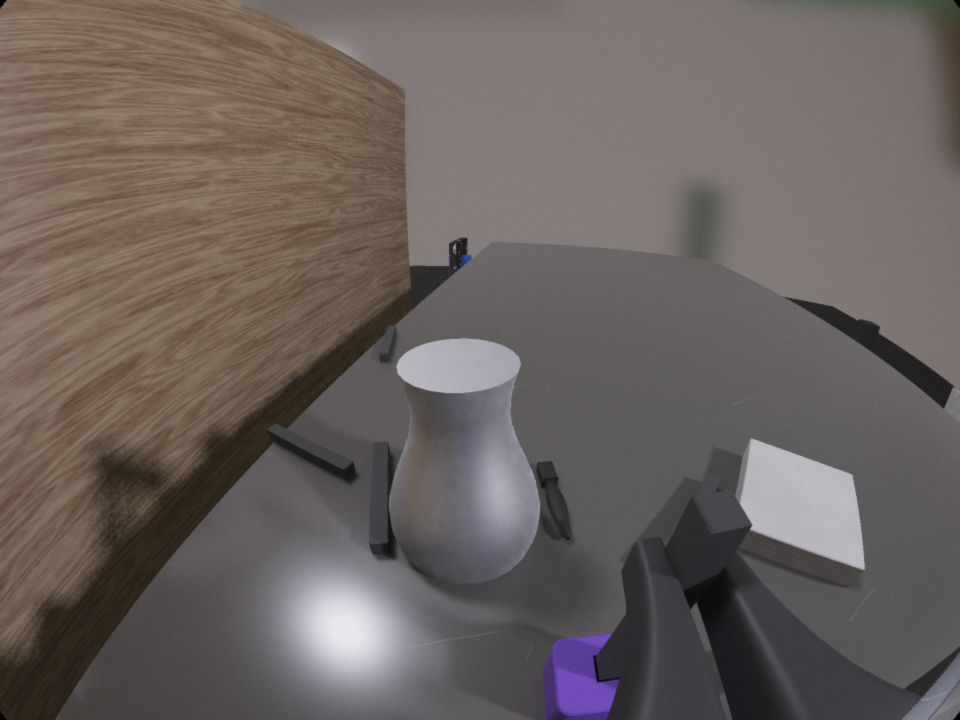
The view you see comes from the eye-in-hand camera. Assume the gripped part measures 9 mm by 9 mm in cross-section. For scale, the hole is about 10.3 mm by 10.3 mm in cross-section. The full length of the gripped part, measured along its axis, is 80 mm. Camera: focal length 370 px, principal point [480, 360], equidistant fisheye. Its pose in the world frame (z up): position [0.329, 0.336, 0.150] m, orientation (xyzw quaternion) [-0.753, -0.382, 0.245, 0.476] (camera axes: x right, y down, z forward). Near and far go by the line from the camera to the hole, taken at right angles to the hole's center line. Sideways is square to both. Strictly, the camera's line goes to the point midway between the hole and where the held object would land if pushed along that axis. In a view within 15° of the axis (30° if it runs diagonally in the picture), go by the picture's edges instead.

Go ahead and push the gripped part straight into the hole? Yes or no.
Yes. It's lined up and straight, so push it straight in.
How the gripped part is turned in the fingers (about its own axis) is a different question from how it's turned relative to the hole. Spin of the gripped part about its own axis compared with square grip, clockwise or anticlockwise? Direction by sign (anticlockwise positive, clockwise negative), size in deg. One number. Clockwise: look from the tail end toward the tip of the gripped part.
0.0
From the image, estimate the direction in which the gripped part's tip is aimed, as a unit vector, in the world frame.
[0.00, 0.00, -1.00]
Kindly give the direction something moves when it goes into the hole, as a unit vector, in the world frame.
[0.00, 0.00, -1.00]
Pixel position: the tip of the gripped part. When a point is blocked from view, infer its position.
[610, 666]
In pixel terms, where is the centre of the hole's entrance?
[610, 666]
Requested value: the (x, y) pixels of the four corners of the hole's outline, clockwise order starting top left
[592, 655], [622, 651], [627, 677], [596, 682]
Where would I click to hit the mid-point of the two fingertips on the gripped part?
[671, 548]
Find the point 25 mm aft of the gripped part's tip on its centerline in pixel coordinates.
[634, 639]
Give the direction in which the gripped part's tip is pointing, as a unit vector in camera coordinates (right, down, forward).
[0.01, 0.90, 0.43]
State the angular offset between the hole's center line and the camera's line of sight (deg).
23.3
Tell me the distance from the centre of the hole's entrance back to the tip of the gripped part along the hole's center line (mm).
0
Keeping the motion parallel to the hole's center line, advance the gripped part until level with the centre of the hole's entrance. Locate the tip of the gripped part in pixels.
[610, 666]
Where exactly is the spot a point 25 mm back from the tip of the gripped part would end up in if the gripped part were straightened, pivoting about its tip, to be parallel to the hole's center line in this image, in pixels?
[634, 638]
